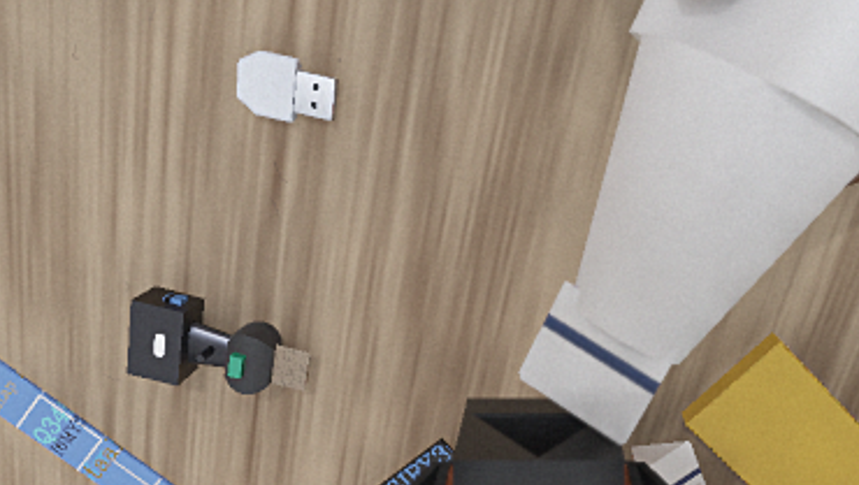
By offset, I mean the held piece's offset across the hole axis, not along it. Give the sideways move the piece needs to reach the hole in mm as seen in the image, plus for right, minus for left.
-8.2 mm
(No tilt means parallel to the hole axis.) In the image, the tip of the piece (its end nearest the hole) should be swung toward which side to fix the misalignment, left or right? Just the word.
right
